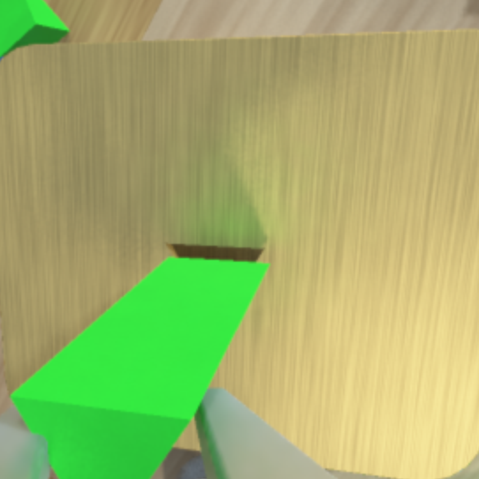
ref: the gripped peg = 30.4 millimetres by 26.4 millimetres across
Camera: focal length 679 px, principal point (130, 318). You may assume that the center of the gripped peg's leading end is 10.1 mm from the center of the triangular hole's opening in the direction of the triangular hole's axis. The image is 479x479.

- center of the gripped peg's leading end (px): (217, 288)
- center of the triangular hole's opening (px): (213, 274)
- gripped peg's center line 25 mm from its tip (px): (199, 313)
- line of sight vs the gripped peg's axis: 19°
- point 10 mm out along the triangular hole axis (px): (207, 282)
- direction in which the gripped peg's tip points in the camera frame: [0.30, -0.30, 0.90]
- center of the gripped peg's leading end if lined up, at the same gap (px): (206, 282)
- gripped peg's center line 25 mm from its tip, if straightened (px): (200, 313)
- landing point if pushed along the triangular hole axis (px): (223, 280)
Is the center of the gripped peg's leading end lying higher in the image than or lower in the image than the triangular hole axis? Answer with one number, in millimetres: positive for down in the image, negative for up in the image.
1.8
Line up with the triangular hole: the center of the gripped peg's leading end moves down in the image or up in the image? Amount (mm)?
1.8 mm up
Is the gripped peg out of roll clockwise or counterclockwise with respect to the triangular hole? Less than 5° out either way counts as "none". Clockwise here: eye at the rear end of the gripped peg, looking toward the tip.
none
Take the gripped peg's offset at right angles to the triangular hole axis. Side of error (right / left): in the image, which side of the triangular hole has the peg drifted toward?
Right
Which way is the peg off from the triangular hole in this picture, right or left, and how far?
Right, 3.2 mm
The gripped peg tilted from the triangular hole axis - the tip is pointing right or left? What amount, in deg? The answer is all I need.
0°
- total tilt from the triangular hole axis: 0°
